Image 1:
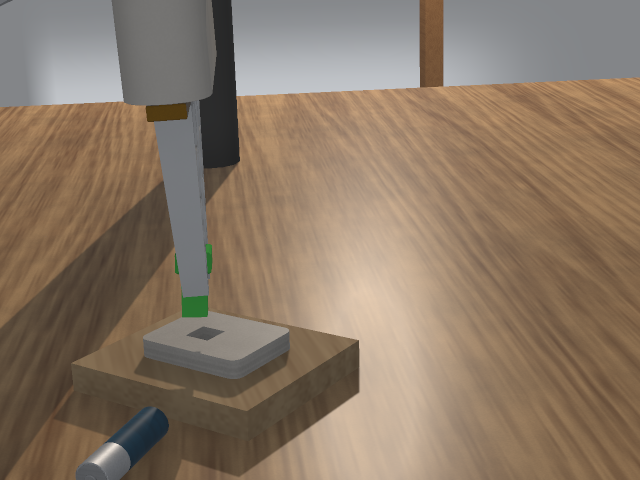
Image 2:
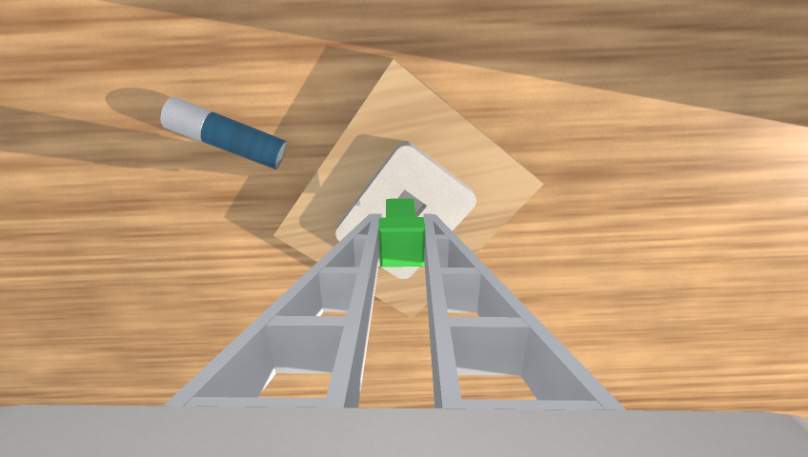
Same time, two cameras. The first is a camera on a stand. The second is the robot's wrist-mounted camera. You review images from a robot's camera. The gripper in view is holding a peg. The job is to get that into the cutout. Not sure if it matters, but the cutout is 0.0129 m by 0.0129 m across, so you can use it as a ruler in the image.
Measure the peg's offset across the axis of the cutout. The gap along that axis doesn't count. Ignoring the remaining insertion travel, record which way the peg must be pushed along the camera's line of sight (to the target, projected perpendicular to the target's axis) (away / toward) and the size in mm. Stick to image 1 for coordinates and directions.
Away, 3.1 mm

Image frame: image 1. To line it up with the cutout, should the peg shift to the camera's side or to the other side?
the other side
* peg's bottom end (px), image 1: (195, 313)
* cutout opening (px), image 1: (205, 333)
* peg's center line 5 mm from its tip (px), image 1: (195, 302)
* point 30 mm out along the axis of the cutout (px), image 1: (201, 271)
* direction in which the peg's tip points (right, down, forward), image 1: [0.00, 0.96, 0.27]
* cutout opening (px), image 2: (407, 208)
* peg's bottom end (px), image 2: (400, 210)
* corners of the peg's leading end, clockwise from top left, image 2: (386, 198), (413, 198), (413, 222), (386, 223)
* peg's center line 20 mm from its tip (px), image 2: (401, 234)
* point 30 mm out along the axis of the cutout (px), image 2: (408, 239)
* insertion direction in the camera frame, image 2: [-0.01, -0.45, 0.89]
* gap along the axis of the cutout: 11.3 mm
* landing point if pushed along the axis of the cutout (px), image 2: (400, 200)
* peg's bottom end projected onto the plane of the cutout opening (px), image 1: (196, 336)
